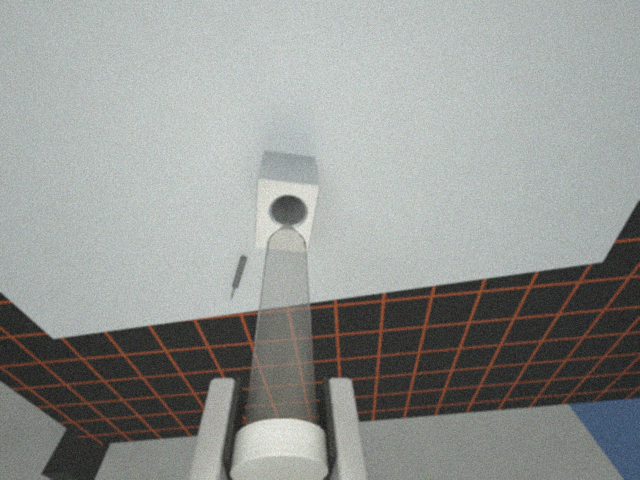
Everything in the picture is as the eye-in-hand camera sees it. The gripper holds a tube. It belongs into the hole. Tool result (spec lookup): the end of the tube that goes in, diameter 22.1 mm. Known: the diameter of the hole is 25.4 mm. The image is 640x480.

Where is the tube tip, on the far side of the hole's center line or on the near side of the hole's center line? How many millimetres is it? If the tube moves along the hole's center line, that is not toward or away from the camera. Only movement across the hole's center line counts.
Near side, 10.5 mm
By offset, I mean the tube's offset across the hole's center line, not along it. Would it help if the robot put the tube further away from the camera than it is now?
Yes
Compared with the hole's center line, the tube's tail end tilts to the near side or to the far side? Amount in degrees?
0°
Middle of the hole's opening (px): [288, 212]
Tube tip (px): [287, 226]
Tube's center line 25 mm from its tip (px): [286, 251]
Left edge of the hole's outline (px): [271, 211]
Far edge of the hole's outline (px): [288, 226]
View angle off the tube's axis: 33°
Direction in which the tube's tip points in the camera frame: [-0.04, -0.60, 0.80]
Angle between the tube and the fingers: 2°
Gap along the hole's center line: 35.8 mm
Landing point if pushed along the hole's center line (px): [287, 199]
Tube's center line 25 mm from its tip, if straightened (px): [286, 251]
